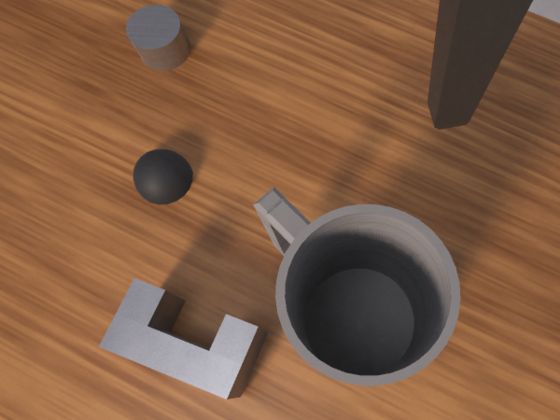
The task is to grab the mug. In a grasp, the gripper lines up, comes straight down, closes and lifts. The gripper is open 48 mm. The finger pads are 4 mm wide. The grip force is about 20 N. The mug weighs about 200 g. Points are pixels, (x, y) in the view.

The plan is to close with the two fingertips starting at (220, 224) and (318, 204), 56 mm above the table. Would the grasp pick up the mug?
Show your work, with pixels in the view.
Way in: clear.
The fingers overlap it by 26 mm from their tips.
They meet a corner or a slope.
That's too steep for friction to hold.
Answer: No.
